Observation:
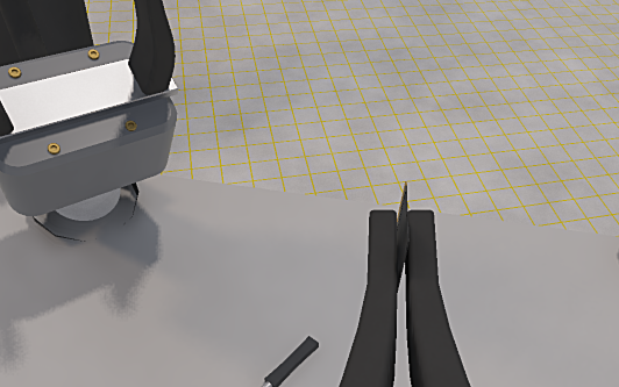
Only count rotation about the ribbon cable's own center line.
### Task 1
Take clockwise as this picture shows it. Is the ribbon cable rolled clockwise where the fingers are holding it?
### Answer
yes
